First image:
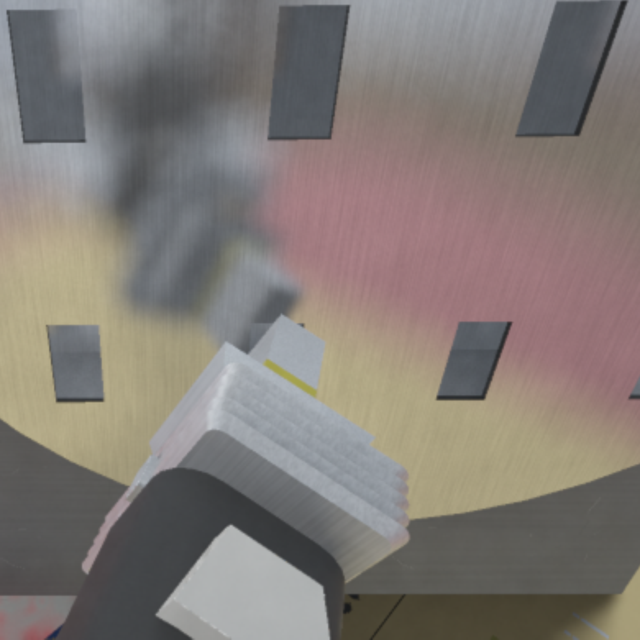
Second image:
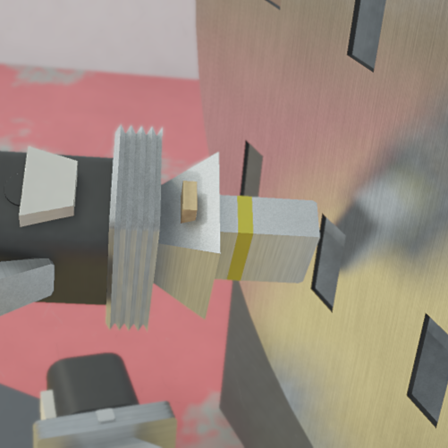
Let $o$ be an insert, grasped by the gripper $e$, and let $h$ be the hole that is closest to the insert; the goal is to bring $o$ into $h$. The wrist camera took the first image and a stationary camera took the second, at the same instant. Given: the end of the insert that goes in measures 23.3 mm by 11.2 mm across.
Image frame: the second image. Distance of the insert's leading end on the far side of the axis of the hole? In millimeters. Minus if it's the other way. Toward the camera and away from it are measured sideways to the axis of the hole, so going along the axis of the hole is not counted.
-3.0
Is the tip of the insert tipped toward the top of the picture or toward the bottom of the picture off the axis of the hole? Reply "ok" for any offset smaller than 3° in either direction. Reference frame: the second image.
down
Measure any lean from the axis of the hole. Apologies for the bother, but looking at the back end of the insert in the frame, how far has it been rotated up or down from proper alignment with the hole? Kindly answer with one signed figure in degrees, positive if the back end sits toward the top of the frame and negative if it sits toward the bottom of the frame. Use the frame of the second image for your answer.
+13°
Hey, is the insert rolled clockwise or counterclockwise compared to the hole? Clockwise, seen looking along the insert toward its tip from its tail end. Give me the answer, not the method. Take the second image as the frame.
clockwise
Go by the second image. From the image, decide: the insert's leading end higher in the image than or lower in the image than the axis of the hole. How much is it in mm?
higher, 6.1 mm
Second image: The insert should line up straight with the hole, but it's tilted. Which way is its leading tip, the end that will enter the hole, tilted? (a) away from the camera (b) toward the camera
b
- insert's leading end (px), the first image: (275, 358)
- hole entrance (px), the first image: (273, 364)
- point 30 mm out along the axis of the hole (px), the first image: (300, 464)
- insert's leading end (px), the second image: (309, 243)
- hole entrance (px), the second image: (327, 263)
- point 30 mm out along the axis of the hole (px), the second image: (226, 281)
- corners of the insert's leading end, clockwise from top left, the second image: (316, 202), (319, 237), (303, 281), (300, 248)
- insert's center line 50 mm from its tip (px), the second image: (120, 233)
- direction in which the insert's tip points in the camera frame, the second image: [0.99, 0.06, 0.12]
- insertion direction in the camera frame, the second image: [0.90, -0.14, 0.40]
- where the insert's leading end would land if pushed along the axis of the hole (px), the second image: (328, 240)
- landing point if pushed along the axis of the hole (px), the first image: (271, 342)
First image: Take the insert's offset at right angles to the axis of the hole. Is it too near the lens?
Yes
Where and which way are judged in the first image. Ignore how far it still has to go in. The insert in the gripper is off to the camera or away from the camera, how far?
To the camera, 6.8 mm.
